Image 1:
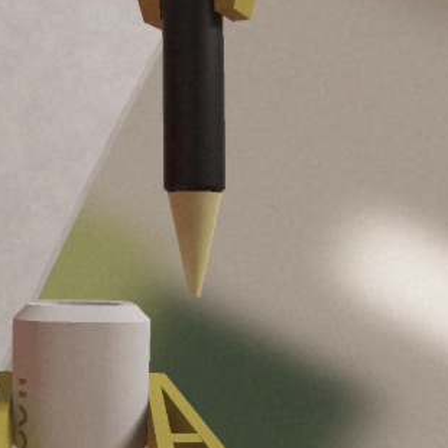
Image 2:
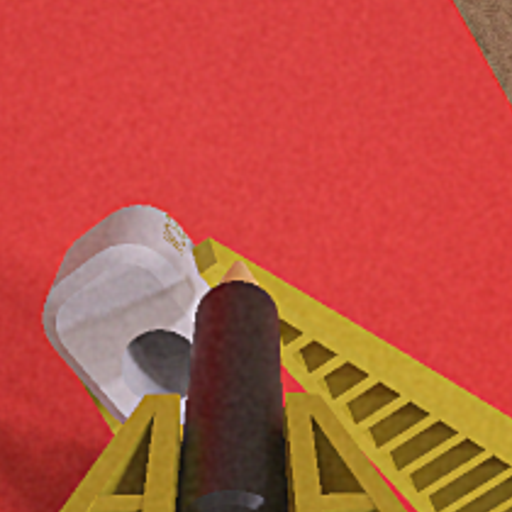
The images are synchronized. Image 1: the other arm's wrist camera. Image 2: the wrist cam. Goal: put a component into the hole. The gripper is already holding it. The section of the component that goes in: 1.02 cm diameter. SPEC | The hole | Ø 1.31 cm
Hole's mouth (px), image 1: (85, 303)
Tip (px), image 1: (194, 297)
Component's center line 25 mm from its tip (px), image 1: (194, 164)
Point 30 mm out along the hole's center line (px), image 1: (90, 136)
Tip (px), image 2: (238, 266)
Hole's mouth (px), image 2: (161, 367)
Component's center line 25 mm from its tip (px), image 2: (236, 332)
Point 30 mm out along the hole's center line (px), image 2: (149, 454)
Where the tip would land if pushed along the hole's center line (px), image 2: (238, 263)
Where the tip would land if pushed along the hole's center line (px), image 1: (194, 304)

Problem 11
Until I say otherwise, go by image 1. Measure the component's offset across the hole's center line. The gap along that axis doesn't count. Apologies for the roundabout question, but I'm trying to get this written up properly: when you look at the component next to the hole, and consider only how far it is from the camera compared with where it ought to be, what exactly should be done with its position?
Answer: Move it closer to the camera

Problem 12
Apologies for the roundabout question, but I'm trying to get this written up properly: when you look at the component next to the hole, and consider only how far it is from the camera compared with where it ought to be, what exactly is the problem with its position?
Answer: It's too far from the camera

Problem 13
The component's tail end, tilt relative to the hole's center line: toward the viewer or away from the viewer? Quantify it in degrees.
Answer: 1 degree toward

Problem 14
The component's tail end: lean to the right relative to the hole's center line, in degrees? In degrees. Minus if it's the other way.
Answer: -2
